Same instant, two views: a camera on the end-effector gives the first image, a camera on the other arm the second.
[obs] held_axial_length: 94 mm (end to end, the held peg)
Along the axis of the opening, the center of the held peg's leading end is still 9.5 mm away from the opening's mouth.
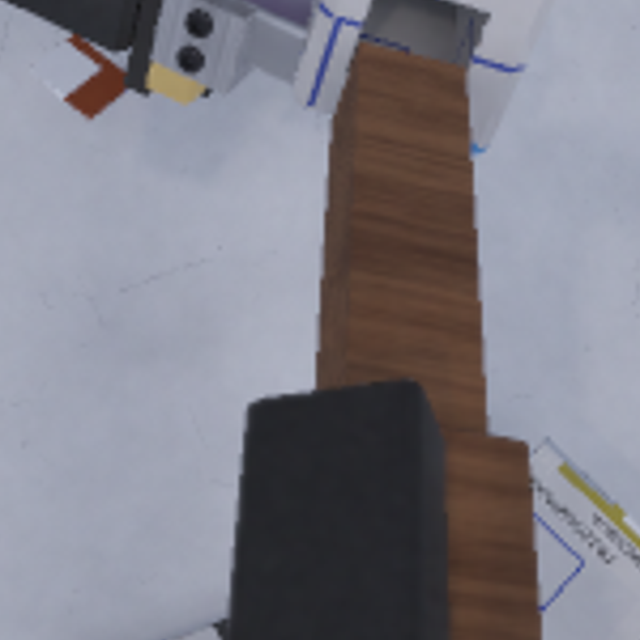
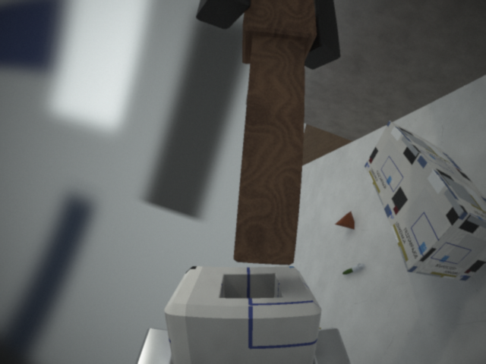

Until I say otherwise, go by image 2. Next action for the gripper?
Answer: Swing the held peg's rear end 5 degrees to the left and 5 degrees nearer to the camera, pivoting on its leading end. Move the held peg 3 mm to the left and 1 mm further from the camera. Then push it straight in.
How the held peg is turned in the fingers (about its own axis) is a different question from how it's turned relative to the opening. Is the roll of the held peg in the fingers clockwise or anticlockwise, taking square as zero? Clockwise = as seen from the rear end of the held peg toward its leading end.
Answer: Clockwise
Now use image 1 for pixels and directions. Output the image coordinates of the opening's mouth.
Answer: [417, 44]
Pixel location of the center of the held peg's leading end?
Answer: [397, 90]
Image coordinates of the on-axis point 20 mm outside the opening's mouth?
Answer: [410, 118]
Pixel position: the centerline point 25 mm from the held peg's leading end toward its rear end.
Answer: [396, 211]
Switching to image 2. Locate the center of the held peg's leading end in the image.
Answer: [261, 257]
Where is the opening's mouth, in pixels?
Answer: [250, 284]
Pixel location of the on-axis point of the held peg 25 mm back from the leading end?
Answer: [268, 171]
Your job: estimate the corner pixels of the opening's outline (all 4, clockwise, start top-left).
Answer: [224, 273], [275, 273], [283, 296], [219, 297]
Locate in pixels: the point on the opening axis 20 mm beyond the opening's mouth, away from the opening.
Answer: [250, 221]
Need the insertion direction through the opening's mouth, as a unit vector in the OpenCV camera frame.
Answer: [0.00, 1.00, 0.02]
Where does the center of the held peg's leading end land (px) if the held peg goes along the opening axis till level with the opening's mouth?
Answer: [260, 286]
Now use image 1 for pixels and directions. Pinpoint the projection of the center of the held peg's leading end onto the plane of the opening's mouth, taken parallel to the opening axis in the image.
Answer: [400, 56]
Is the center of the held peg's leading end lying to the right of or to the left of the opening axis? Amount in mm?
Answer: Left, 2 mm
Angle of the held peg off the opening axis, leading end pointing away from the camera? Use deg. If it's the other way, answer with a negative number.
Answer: -6
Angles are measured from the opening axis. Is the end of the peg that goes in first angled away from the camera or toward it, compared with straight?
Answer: toward
